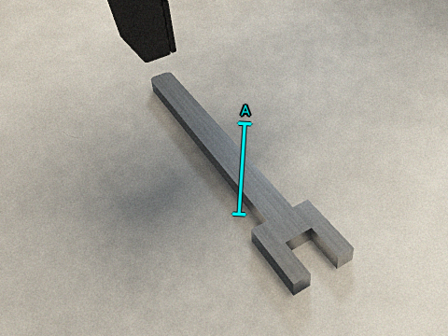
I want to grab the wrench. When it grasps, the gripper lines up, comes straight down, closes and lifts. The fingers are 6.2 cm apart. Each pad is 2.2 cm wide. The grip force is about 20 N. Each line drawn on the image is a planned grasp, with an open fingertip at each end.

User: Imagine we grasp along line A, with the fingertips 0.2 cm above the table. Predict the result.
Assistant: A finger hits the wrench on the way in.
